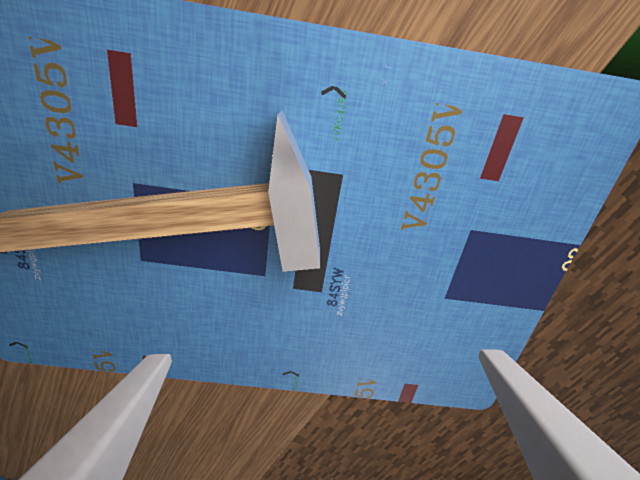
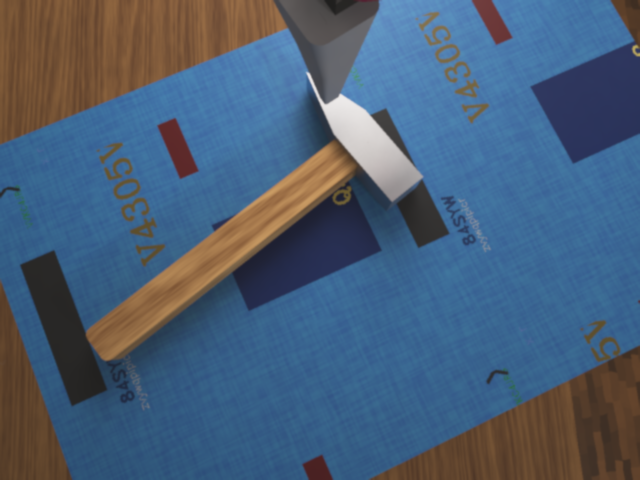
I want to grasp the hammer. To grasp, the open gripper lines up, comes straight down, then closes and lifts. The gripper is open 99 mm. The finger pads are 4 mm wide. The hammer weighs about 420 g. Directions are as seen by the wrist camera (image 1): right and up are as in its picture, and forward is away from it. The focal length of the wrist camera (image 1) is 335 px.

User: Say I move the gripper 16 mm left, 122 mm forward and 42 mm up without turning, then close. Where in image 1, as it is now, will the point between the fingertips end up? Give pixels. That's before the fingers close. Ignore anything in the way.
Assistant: (298, 232)

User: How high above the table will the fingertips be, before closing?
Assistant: 8 mm

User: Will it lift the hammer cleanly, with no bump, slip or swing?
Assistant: Yes

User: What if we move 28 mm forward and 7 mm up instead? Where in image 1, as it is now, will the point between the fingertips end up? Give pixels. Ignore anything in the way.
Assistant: (324, 314)

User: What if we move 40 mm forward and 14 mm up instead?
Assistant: (323, 292)

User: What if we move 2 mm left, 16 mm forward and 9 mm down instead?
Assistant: (317, 364)

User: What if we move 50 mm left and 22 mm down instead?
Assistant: (168, 422)

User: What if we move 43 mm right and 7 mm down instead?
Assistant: (458, 378)

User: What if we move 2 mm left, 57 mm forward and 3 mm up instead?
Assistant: (317, 309)

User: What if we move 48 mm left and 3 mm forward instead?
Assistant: (179, 353)
